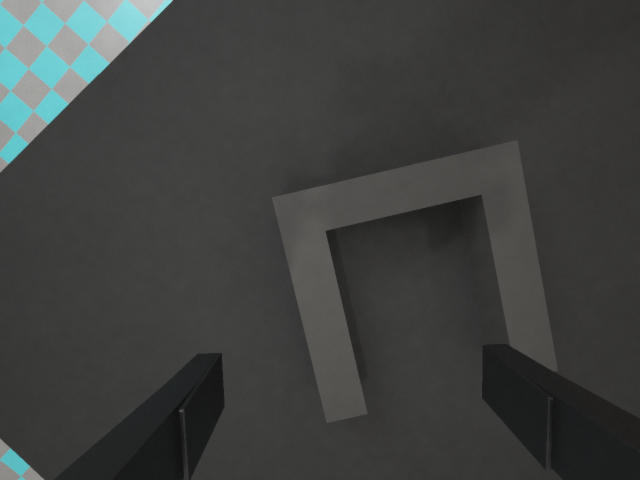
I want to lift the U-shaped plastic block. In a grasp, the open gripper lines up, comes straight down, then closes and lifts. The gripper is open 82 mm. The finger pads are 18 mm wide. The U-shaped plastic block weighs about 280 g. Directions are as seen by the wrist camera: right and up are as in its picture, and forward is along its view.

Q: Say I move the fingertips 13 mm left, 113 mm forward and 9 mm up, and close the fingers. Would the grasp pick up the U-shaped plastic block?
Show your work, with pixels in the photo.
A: Open fingertips: (253, 294) and (379, 290)
Their height above the table: 10 mm
Way in: clear.
The fingers overlap it by 23 mm from their tips.
Width at the pads: 28 mm
Once gripped, the pads press on it head-on.
Weight: about 280 g
Center of mass: (406, 259), 60 mm horizontally from the middle of where it's gripped
The pads can hold that.
Answer: Yes.
